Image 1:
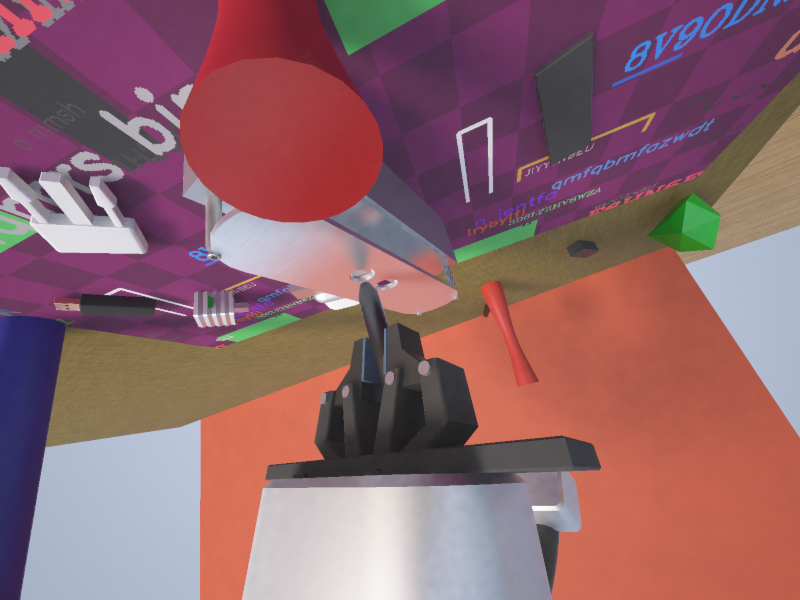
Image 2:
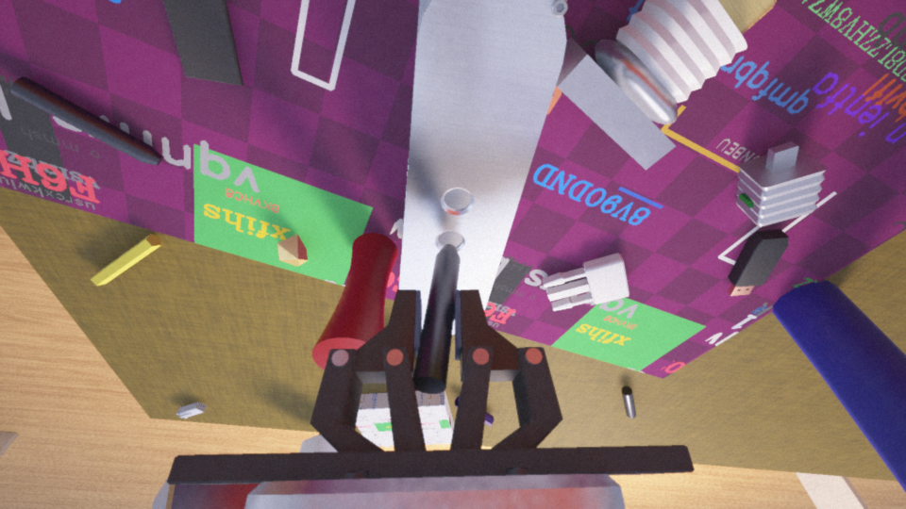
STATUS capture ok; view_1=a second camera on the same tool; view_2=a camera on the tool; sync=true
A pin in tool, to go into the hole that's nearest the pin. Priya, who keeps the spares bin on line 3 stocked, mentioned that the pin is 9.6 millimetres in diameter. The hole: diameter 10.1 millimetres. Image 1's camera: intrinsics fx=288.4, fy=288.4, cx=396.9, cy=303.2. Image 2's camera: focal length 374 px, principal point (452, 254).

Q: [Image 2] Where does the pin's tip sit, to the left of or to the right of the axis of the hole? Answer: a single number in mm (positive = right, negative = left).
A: -0.2

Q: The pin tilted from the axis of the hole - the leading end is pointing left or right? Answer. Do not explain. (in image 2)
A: Right

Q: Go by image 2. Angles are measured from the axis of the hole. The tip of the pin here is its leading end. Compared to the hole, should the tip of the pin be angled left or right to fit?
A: Left.

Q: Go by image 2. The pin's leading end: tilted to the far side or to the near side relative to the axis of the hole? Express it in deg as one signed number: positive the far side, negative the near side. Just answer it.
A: 0

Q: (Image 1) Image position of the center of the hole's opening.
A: (362, 275)

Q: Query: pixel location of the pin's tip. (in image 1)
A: (365, 284)

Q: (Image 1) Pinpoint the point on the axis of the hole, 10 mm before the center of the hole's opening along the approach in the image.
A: (366, 294)

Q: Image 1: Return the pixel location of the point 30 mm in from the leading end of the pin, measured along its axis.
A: (382, 344)

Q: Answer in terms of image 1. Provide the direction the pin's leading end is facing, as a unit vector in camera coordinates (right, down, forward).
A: [-0.29, -0.87, 0.40]

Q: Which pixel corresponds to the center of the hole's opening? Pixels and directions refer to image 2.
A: (450, 242)

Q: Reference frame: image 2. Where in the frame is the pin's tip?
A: (449, 249)

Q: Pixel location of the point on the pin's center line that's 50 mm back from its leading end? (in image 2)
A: (432, 362)

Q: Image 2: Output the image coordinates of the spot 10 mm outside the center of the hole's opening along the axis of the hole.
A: (449, 259)

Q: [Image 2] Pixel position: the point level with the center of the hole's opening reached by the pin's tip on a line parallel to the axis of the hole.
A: (449, 241)

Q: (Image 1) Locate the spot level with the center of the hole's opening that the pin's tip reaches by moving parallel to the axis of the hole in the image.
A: (363, 275)

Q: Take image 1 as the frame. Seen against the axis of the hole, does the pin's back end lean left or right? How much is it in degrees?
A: Right, 3°

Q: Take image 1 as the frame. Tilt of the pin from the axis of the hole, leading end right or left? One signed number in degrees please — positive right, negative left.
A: -3

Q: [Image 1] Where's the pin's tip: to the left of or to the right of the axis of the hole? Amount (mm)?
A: Right, 0.5 mm
